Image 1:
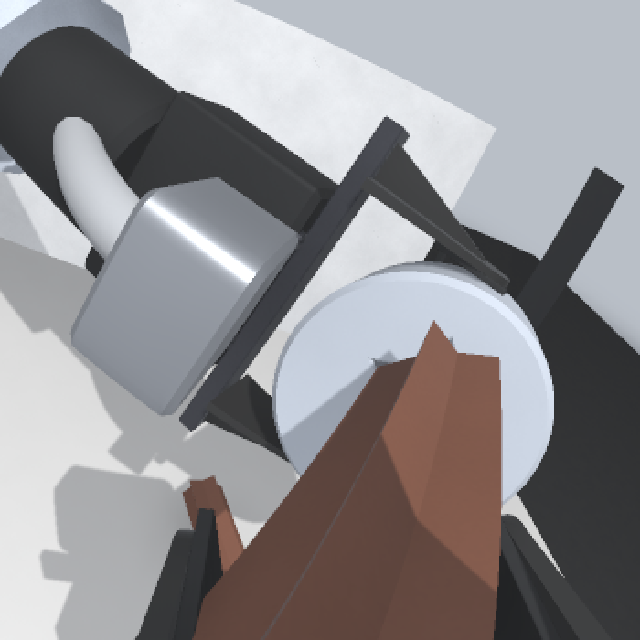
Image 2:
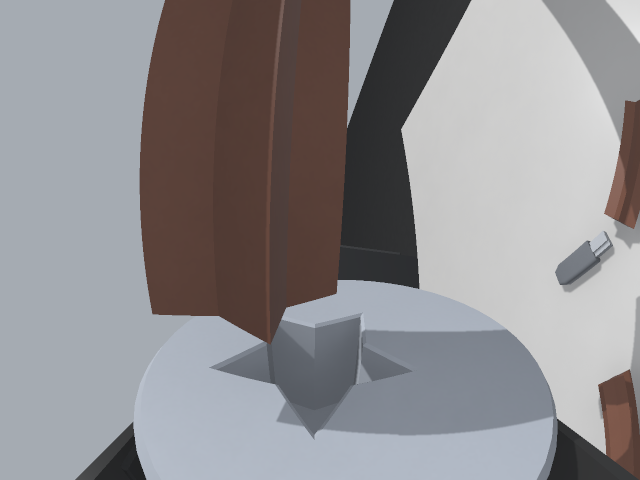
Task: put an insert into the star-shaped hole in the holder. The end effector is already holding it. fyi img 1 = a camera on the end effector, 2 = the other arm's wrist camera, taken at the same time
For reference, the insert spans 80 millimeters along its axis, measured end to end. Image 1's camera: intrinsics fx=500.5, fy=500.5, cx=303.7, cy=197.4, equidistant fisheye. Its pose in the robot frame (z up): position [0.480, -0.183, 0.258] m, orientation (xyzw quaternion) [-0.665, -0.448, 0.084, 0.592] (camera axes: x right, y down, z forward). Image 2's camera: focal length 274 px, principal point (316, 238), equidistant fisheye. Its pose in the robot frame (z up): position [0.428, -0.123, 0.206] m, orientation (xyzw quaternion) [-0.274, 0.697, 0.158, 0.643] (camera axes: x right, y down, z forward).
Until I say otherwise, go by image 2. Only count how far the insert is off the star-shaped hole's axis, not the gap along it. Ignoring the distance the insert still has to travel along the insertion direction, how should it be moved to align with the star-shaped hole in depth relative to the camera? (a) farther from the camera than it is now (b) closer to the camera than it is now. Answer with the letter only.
a
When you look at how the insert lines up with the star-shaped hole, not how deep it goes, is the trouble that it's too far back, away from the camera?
No
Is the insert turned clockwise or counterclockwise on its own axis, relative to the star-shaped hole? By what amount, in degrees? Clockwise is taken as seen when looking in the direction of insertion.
25 degrees counterclockwise
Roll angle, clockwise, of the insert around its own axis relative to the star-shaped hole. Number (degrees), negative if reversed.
-25
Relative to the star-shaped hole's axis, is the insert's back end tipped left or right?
Right
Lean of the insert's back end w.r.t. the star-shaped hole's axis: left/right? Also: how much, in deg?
3 degrees right
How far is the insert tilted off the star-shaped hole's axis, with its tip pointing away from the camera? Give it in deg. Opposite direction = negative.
-1
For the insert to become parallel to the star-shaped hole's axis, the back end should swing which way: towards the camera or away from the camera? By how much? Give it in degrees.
1 degree towards
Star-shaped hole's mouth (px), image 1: (426, 402)
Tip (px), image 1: (439, 381)
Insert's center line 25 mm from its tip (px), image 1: (422, 436)
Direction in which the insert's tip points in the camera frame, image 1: [0.35, -0.01, 0.94]
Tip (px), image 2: (243, 293)
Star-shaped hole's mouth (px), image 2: (314, 353)
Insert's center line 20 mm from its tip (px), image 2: (244, 145)
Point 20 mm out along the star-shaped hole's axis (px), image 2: (315, 234)
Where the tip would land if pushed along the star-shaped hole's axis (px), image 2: (252, 360)
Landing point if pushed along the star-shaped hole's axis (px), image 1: (444, 364)
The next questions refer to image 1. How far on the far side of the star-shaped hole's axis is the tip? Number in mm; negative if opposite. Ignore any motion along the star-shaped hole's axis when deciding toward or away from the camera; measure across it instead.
-10.2
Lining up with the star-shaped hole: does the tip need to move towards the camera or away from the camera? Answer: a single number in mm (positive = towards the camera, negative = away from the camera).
-10.2
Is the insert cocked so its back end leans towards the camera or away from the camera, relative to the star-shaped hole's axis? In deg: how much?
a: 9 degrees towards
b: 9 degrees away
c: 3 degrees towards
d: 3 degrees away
d
